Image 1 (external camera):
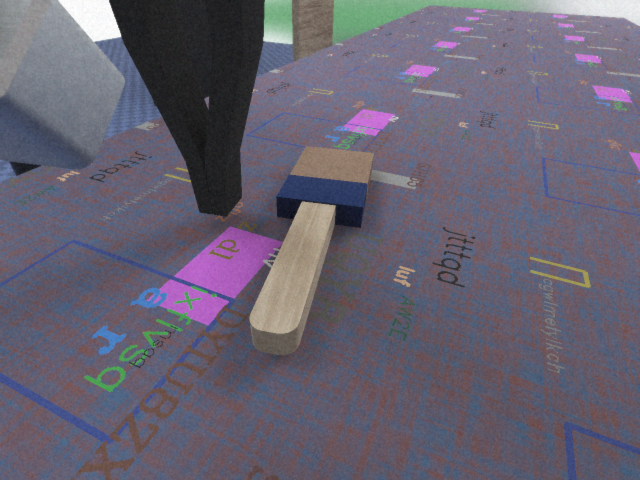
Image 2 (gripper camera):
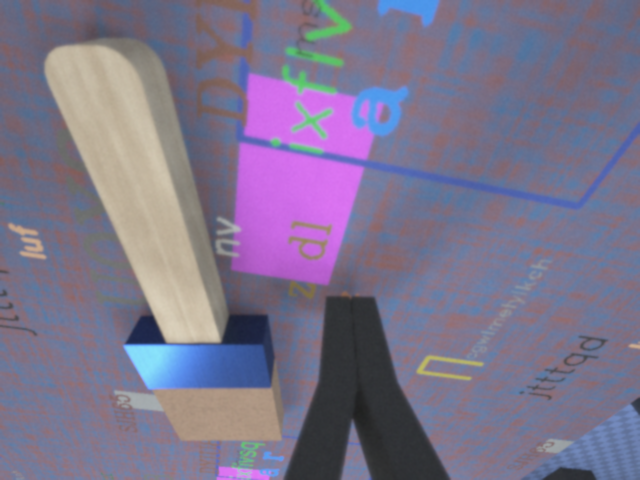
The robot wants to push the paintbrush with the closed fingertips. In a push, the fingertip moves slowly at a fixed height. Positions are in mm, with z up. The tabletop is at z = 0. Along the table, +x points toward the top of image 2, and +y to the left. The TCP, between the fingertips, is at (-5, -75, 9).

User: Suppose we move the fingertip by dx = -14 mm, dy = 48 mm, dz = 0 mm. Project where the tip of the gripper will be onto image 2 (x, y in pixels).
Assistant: (208, 344)

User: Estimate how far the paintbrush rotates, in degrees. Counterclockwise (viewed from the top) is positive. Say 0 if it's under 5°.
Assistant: 0

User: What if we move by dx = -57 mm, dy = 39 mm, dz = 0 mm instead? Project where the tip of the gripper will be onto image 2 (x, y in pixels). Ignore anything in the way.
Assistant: (248, 407)

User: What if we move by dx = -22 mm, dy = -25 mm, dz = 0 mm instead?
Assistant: (415, 359)
